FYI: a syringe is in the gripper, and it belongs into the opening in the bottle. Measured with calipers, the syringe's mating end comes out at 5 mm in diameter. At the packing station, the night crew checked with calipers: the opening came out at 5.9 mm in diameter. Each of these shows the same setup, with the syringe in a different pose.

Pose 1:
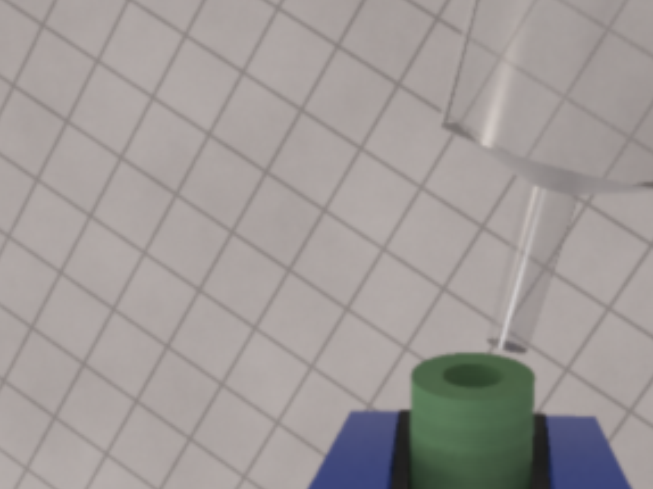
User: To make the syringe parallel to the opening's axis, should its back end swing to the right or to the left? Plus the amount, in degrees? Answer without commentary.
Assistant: Left, 14°
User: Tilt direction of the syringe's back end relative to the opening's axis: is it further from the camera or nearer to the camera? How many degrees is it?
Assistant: Further, 7°
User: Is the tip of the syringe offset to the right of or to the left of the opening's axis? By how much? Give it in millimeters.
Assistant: Right, 3.1 mm

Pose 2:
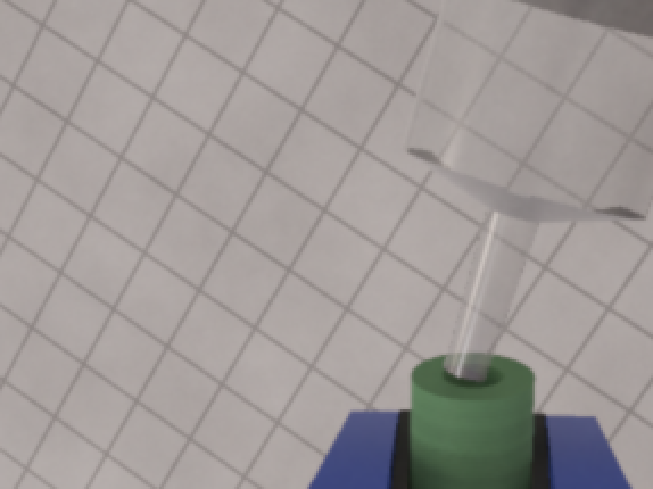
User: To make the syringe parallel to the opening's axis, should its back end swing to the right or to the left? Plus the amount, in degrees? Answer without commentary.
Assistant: Left, 16°
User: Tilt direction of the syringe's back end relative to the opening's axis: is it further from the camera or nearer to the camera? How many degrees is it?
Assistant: Further, 10°
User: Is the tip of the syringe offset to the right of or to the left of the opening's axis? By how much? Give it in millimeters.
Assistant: Left, 0.8 mm

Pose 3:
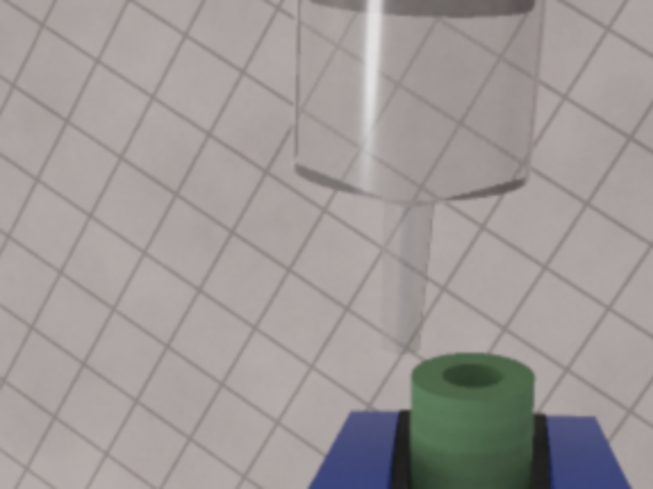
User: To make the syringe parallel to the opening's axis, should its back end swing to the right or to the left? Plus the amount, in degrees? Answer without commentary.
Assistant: Left, 3°
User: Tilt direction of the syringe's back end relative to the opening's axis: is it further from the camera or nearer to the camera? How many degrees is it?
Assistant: 0°
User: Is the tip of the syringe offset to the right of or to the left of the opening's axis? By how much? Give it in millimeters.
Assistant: Left, 7.1 mm

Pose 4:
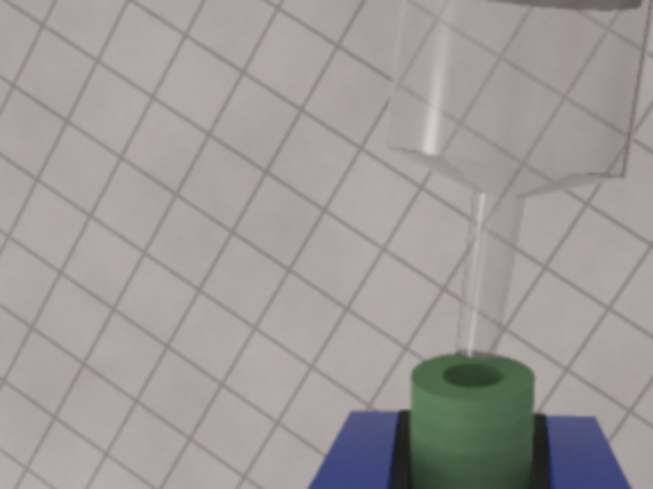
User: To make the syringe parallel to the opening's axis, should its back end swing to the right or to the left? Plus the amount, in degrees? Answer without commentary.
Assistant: Left, 7°
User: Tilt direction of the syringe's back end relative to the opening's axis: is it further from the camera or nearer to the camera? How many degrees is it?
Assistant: Further, 12°
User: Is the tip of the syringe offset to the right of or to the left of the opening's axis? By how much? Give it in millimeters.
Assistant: Right, 0.3 mm

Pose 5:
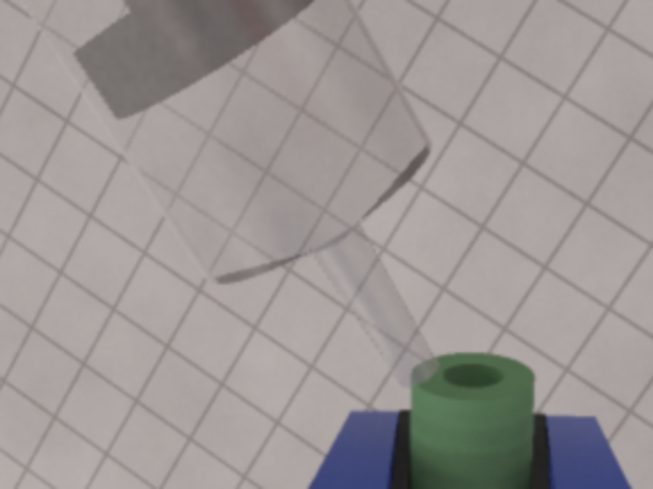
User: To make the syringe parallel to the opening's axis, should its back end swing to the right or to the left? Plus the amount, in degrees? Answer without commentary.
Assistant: Right, 29°
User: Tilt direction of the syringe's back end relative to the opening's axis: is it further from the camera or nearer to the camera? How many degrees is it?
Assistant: Nearer, 4°
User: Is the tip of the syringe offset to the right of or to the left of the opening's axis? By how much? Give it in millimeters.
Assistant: Left, 4.9 mm
